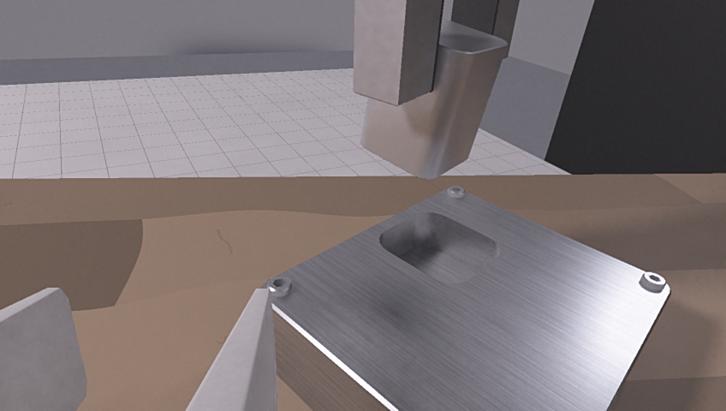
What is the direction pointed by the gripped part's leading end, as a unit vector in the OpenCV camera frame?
[-0.17, 0.81, 0.57]
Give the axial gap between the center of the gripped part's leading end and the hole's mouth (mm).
30.9 mm
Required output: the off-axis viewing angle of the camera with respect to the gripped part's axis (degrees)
64°
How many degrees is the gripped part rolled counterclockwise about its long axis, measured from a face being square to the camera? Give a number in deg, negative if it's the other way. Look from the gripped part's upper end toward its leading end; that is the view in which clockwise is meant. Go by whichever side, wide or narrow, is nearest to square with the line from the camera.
-28
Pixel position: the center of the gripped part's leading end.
(414, 149)
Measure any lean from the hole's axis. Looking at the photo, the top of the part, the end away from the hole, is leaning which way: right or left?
right
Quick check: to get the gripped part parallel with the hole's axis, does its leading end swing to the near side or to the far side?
near side
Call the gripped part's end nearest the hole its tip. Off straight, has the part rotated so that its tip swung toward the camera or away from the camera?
Away from the camera
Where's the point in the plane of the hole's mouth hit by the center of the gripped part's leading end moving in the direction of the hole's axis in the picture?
(401, 237)
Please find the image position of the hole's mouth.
(439, 243)
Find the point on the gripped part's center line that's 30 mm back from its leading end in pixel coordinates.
(442, 45)
